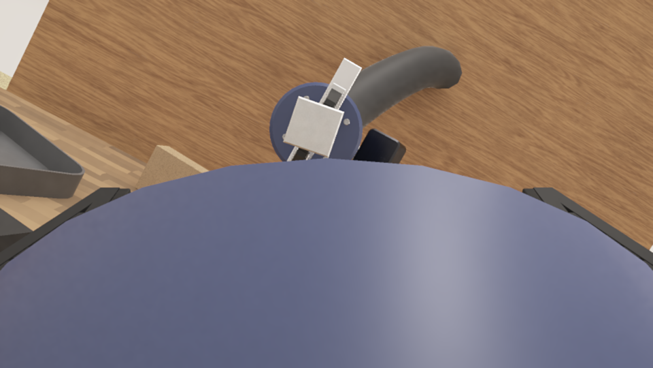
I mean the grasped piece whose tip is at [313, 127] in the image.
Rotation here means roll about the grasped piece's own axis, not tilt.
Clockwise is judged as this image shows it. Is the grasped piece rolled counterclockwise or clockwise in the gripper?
counterclockwise
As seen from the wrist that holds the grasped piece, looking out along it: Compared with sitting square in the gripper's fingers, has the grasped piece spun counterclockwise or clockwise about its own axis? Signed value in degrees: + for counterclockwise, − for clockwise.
-10
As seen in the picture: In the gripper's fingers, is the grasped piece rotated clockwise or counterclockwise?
counterclockwise
